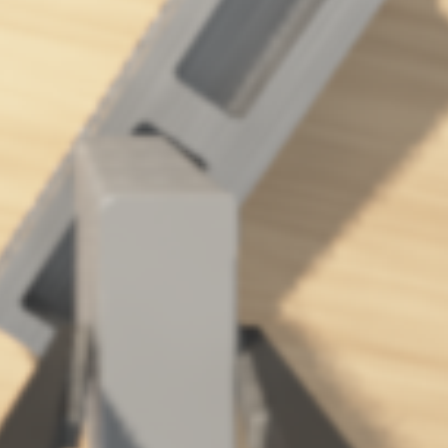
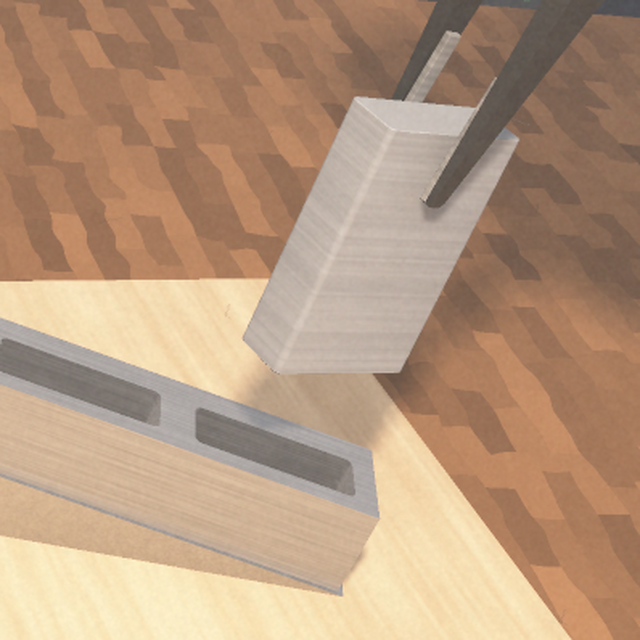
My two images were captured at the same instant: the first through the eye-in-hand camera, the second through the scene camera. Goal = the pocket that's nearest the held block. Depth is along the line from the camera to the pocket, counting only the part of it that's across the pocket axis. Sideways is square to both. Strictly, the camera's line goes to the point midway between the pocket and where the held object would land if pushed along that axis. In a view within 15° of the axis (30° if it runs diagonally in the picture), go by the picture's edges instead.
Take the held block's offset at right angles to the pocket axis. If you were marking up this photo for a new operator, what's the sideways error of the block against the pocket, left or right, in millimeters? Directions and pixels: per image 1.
Right, 1.2 mm
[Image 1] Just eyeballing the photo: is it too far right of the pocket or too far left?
It's too far right.
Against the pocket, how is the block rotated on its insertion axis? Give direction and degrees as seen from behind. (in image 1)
Anticlockwise 34°
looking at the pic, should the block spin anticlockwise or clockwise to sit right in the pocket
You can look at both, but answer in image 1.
clockwise
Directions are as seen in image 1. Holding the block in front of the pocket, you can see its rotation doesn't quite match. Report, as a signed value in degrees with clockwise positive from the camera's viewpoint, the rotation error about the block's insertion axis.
-34 degrees
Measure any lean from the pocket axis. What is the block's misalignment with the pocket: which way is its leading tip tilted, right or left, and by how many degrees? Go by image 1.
Left, 3 degrees
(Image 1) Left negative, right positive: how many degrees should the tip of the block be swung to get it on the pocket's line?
3°
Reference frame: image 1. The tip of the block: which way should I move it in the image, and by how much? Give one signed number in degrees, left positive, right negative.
-3°
